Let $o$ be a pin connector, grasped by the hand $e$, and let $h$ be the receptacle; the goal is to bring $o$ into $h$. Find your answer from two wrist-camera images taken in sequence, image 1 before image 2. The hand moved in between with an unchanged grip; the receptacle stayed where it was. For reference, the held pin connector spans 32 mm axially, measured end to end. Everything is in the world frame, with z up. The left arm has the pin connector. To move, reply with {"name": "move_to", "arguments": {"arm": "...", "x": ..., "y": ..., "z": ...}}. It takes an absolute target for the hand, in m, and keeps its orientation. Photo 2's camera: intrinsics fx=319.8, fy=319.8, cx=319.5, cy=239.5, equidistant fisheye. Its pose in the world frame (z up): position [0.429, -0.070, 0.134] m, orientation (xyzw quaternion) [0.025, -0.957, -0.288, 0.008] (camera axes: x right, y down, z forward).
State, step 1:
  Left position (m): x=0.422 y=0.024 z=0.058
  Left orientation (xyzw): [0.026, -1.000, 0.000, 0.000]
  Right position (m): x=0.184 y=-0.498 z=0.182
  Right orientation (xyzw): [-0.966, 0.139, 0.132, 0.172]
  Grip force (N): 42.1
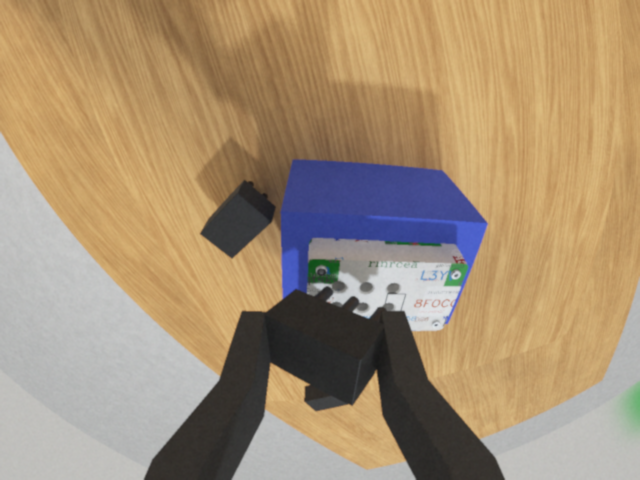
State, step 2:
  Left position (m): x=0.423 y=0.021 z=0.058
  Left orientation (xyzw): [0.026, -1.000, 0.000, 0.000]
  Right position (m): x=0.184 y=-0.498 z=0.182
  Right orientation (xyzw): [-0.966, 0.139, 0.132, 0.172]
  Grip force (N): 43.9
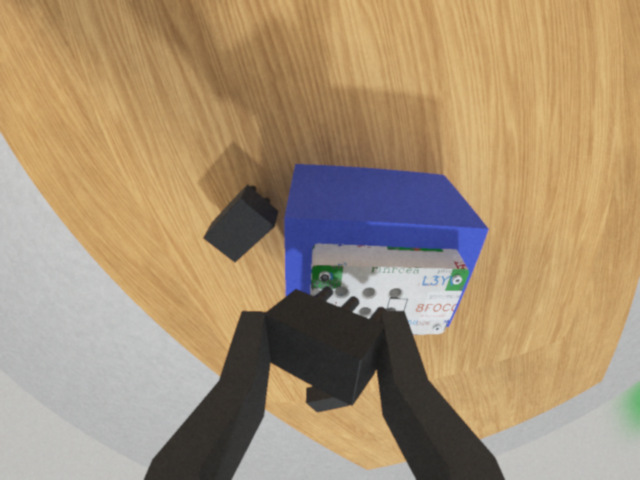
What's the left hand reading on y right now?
0.021
